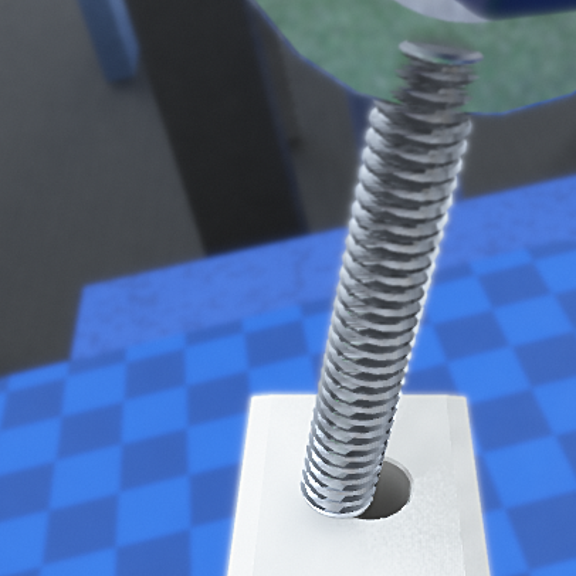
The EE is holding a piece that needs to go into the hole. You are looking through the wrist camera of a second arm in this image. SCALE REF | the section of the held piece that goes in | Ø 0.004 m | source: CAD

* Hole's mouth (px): (370, 485)
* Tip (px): (336, 490)
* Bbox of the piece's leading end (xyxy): [300, 461, 373, 521]
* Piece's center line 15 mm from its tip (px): (387, 264)
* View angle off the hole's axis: 43°
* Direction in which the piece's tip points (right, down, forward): [-0.16, 0.78, 0.61]
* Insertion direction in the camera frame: [0.00, 0.83, 0.56]
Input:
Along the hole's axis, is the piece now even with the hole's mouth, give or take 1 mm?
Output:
Yes
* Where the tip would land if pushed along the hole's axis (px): (337, 501)
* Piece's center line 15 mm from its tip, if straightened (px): (332, 247)
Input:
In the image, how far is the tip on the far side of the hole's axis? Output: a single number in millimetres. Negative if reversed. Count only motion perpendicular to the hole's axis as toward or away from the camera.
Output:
-1
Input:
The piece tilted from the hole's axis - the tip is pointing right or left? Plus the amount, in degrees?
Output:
9° left
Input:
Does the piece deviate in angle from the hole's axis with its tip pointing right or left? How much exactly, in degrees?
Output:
9° left
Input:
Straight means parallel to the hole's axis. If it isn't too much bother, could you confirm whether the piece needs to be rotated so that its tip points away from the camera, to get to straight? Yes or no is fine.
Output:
No
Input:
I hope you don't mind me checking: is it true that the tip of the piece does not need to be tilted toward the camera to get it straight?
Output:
No
